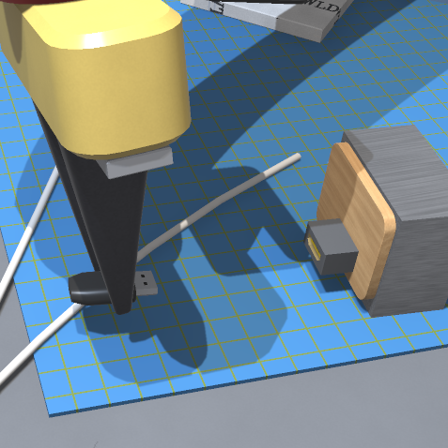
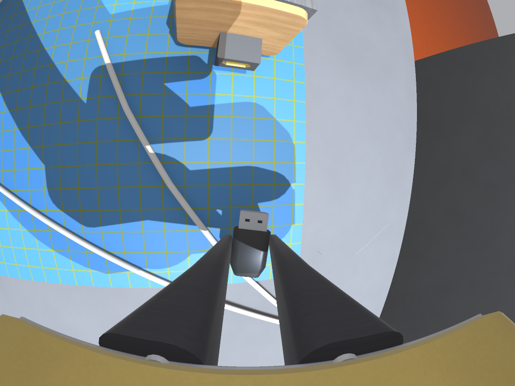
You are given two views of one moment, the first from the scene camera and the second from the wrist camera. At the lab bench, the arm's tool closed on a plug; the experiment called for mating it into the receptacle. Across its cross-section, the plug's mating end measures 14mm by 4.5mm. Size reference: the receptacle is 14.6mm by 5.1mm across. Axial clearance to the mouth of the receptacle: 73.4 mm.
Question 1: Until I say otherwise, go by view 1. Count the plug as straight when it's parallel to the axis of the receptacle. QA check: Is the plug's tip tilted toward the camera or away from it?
The tip is tilted 2° toward the camera.
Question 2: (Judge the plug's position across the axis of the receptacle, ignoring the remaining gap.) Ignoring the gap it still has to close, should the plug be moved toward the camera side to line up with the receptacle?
No
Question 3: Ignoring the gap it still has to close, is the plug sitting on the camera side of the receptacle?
Yes
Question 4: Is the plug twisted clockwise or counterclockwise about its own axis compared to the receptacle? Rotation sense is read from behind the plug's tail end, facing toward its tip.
counterclockwise
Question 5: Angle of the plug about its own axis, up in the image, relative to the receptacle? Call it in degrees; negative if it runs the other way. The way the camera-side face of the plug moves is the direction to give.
14
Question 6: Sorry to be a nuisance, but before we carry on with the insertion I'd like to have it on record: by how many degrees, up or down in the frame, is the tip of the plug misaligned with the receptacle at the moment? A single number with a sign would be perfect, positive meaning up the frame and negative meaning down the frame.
-2°
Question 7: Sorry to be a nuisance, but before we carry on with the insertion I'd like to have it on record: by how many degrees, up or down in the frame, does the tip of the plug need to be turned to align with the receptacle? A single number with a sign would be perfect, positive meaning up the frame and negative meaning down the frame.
+2°
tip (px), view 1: (154, 283)
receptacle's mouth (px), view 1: (313, 248)
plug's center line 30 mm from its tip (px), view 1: (80, 289)
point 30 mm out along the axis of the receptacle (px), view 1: (246, 255)
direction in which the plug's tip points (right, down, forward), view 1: [0.99, -0.06, 0.10]
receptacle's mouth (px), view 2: (236, 64)
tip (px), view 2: (254, 211)
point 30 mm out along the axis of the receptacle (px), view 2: (231, 121)
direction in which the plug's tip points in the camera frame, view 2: [0.12, -0.99, -0.11]
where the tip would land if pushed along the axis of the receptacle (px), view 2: (265, 66)
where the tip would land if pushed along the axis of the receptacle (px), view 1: (326, 265)
